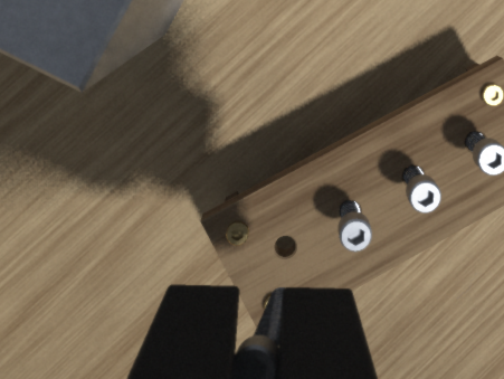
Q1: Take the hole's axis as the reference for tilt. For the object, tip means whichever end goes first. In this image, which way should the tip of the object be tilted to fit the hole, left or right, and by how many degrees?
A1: Left, 6.3 degrees
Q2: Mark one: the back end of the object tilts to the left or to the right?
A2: left
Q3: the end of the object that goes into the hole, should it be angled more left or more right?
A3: left
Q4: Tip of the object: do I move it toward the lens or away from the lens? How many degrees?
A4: Toward the lens, 11.6°
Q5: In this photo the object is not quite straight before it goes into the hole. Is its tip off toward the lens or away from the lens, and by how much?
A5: Away from the lens, 11.6°
